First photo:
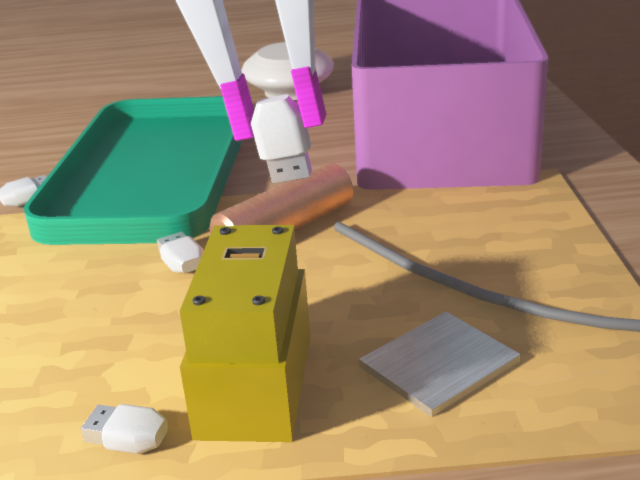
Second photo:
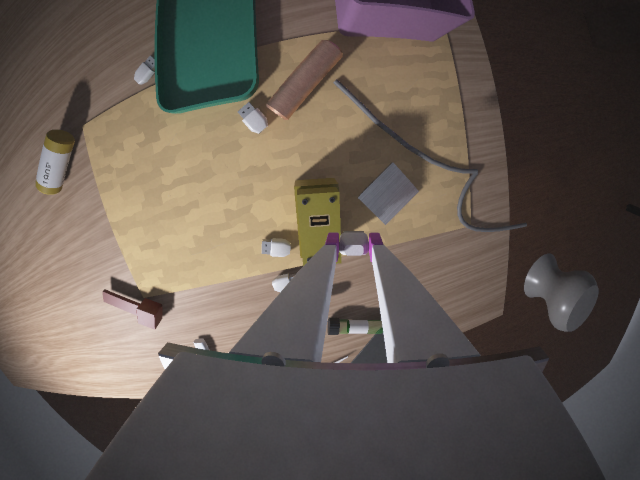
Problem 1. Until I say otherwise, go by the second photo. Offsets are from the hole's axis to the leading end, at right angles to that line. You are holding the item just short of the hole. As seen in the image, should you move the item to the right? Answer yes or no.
No

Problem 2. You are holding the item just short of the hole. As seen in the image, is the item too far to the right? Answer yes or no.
Yes

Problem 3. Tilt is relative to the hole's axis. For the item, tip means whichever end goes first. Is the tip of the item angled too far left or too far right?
Too far right

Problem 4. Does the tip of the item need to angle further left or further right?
Further left

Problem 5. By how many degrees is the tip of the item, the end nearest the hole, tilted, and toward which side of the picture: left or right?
8° to the right

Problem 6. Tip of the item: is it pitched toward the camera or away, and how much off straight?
Away, 7°

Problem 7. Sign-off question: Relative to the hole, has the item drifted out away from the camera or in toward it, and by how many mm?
Out away from the camera, 8 mm

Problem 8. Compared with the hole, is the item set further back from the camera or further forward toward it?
Further back

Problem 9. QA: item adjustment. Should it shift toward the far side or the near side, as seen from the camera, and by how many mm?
Near side, 8 mm
